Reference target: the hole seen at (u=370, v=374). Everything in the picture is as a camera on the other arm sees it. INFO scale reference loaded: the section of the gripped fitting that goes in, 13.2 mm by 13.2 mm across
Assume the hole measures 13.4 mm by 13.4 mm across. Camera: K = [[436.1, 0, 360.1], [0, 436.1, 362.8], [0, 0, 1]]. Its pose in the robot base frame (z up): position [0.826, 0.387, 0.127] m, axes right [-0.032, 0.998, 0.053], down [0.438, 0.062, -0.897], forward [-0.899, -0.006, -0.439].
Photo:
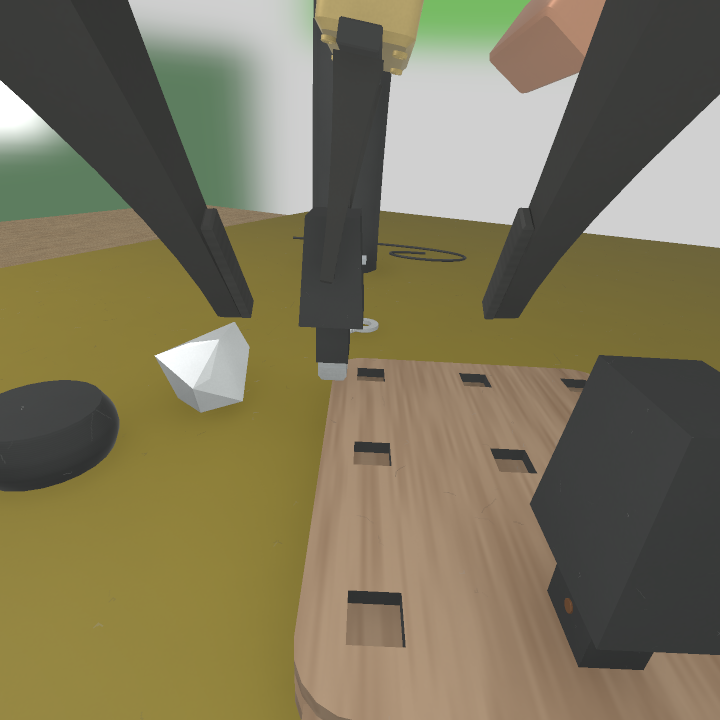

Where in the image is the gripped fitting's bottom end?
(333, 375)
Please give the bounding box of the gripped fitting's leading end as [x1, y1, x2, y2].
[321, 369, 344, 380]
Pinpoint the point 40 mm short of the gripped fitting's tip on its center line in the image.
(334, 295)
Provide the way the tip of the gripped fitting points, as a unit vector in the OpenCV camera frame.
[-0.04, 0.89, 0.45]
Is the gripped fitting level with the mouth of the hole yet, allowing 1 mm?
Yes
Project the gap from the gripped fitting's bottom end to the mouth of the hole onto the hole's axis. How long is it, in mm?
0.2 mm
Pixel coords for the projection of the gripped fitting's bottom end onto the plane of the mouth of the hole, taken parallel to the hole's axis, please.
(333, 375)
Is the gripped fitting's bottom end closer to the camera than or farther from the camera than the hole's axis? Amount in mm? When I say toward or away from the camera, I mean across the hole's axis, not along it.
Closer, 2.9 mm
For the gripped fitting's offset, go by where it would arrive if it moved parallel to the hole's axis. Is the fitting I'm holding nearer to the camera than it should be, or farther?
It's nearer than it should be.
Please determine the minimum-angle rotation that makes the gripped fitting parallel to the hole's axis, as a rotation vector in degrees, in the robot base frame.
[-1, 0, 0]
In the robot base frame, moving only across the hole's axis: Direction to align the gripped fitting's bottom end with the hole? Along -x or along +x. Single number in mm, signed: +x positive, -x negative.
-3.4
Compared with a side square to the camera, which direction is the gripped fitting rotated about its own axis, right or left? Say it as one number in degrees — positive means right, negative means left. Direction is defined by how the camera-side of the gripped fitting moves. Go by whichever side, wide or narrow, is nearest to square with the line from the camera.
-4.3
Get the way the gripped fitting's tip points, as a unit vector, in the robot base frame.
[-0.01, 0.02, -1.00]
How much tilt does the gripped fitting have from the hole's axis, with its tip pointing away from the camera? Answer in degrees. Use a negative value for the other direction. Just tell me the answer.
0.4
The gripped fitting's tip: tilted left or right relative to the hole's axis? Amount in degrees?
Right, 0.9°
